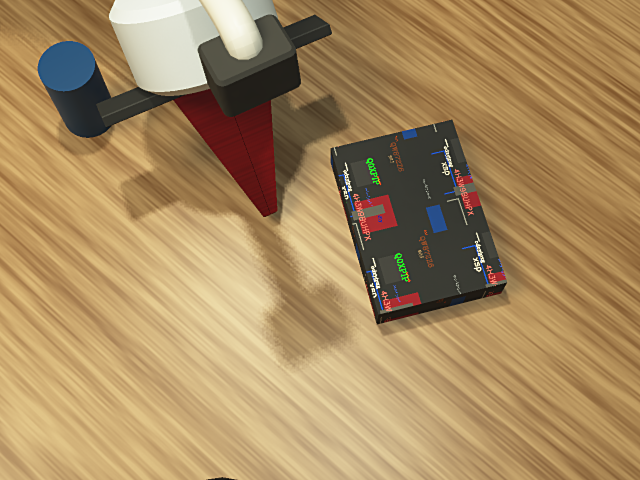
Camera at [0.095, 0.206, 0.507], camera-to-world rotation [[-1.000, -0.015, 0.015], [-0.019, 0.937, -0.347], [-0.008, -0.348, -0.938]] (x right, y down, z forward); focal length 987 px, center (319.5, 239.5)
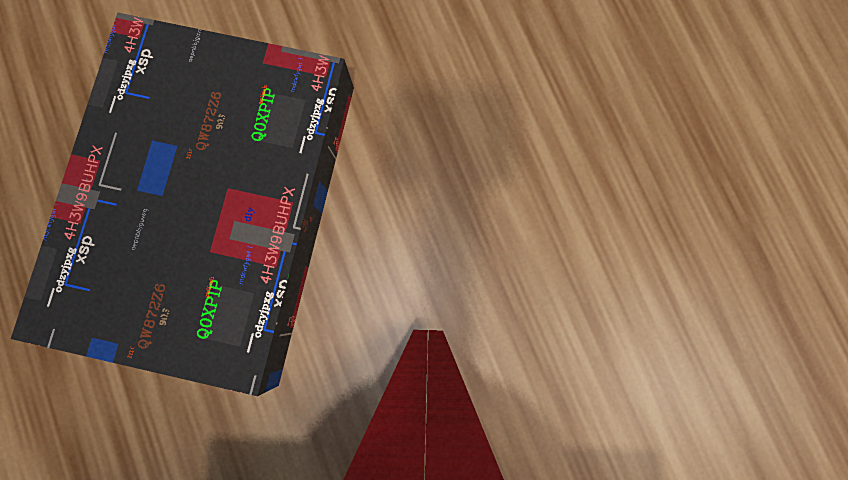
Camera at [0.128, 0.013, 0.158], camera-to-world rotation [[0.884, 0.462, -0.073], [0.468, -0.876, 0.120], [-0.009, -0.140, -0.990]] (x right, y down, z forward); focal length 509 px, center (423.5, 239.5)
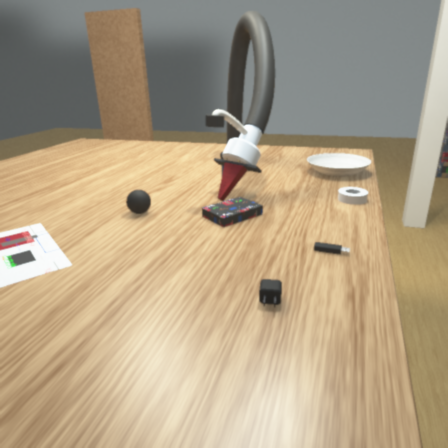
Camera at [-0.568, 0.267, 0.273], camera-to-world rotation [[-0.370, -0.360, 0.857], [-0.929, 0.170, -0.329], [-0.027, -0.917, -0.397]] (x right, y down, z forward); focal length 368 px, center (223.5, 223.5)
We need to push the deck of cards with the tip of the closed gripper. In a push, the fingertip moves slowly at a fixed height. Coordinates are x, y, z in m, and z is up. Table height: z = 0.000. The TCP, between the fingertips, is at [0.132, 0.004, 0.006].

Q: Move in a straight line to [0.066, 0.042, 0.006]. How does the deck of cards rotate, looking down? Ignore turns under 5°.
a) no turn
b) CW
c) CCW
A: c

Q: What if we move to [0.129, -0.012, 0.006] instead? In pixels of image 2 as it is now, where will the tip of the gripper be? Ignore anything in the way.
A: [391, 390]
